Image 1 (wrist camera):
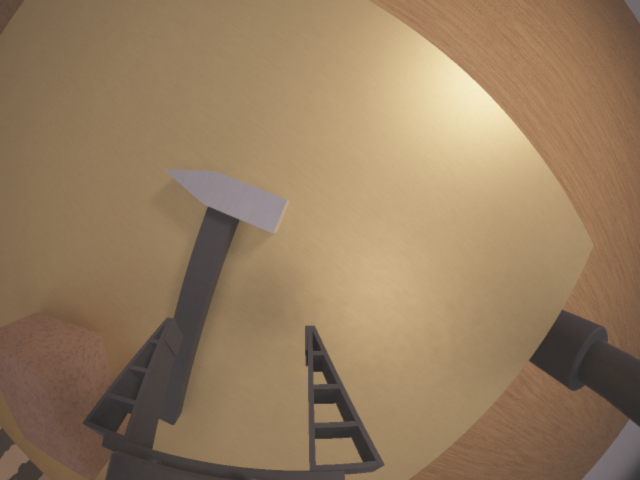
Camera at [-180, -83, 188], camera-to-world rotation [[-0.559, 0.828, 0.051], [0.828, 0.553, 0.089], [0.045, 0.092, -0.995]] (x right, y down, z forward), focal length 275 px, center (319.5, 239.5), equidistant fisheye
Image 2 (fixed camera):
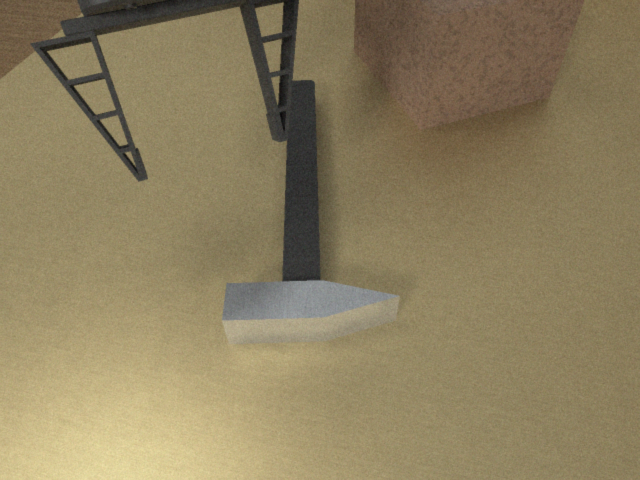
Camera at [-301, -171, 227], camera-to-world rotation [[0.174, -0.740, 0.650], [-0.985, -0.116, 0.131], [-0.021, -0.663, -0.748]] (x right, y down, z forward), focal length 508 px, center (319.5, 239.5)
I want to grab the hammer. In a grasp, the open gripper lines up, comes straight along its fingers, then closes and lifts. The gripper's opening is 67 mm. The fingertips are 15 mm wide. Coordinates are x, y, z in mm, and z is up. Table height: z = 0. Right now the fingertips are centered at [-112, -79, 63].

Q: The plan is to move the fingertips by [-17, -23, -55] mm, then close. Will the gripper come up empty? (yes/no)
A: yes

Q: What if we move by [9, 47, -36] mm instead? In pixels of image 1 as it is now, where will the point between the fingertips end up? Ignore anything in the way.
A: [307, 356]

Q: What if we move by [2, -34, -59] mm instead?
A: [217, 273]
